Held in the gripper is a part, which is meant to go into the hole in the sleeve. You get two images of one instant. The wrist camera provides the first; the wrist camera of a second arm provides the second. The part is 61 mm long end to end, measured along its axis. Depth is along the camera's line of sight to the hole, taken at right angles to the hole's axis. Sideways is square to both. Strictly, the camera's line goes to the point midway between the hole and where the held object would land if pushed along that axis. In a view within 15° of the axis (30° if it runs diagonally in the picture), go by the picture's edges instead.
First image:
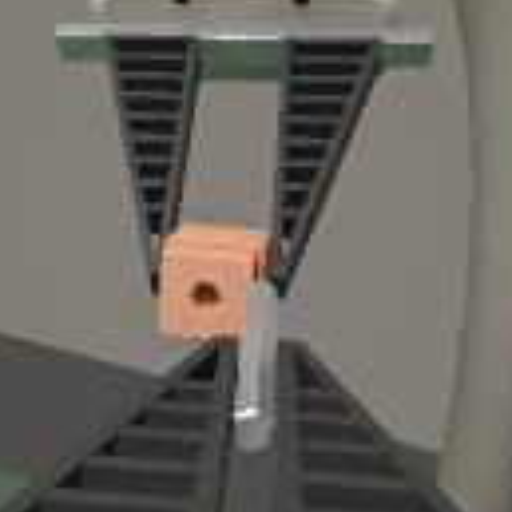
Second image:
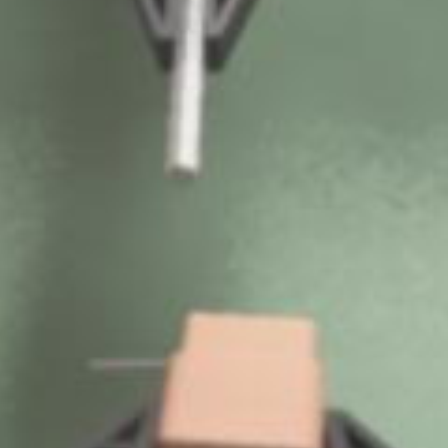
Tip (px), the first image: (261, 293)
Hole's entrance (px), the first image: (205, 297)
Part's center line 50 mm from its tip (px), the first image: (253, 398)
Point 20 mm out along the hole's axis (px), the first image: (189, 323)
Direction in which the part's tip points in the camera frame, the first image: [0.05, -0.19, 0.98]
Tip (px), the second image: (182, 177)
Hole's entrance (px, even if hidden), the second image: (252, 351)
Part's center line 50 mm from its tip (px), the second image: (192, 19)
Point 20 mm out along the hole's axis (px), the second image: (261, 259)
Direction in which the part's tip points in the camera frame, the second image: [-0.03, 0.76, -0.65]
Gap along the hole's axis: 29.7 mm
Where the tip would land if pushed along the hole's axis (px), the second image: (158, 308)
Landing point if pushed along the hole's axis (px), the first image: (276, 258)
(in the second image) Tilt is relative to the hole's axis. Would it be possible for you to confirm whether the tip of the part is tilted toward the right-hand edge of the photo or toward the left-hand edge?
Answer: It is tilted toward the right-hand edge.
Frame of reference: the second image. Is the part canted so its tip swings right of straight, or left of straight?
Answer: Right
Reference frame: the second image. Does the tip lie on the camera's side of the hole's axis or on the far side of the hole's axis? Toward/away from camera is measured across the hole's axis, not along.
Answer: Camera's side
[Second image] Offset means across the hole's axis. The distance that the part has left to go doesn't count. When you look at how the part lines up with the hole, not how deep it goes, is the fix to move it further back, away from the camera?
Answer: Yes
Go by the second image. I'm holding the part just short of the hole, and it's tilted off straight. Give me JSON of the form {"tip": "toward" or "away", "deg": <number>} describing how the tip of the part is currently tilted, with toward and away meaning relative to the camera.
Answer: {"tip": "toward", "deg": 2}
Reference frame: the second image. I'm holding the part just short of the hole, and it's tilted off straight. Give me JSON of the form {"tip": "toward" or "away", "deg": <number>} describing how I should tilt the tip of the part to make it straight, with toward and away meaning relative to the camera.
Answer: {"tip": "away", "deg": 2}
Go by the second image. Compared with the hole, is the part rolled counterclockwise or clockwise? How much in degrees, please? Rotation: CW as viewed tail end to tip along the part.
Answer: Unclear from this view: somewhere between 8° clockwise and 27° counterclockwise. I'd look again from closer, or from another side.
